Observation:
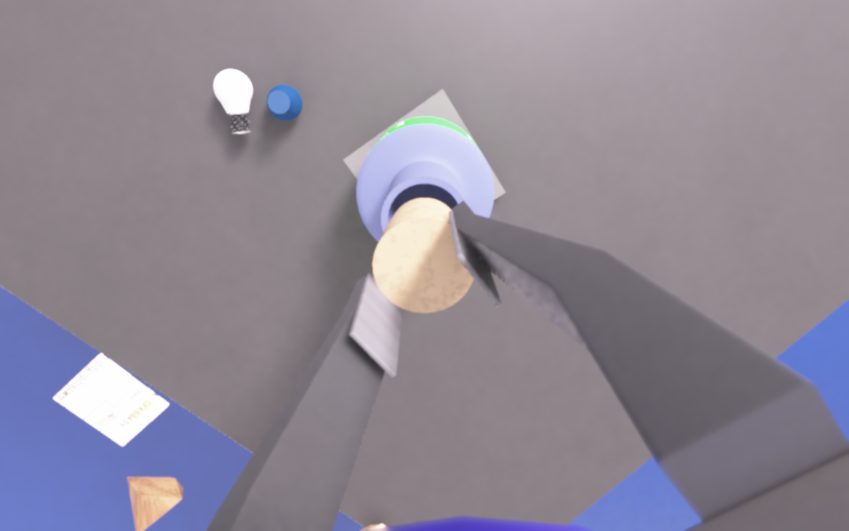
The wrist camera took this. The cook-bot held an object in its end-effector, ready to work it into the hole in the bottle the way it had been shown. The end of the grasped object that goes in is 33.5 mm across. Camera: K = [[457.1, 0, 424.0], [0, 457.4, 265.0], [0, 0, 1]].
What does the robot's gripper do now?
It's lined up and straight, so guide it straight in.
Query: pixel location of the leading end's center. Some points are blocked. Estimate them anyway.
x=424, y=231
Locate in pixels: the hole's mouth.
x=424, y=220
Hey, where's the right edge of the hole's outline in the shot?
x=461, y=220
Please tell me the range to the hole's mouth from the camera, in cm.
21.2 cm
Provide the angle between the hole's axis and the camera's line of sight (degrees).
17
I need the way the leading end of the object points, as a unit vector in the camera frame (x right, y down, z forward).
[0.00, -0.37, 0.93]
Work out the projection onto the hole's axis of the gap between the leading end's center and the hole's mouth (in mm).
17.3
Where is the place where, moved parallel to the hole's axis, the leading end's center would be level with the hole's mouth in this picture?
x=424, y=220
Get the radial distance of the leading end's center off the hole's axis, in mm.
0.2
